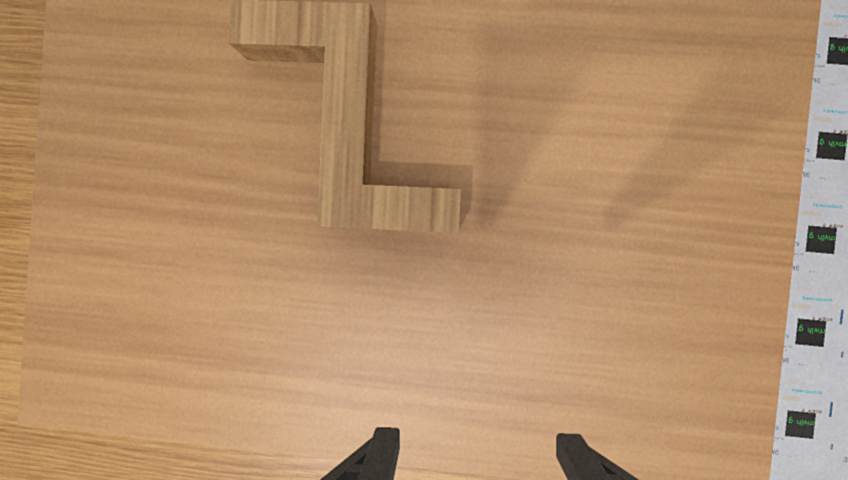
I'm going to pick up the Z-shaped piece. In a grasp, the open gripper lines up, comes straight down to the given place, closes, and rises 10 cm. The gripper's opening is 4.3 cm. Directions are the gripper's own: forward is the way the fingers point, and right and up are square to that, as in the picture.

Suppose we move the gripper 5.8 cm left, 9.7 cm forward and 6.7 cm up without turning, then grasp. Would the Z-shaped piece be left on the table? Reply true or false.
true

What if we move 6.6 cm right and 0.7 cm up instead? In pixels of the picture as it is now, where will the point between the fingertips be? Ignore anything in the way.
(722, 425)

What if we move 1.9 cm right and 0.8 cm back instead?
(554, 458)

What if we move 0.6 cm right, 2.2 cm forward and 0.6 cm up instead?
(491, 395)

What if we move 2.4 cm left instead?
(392, 439)
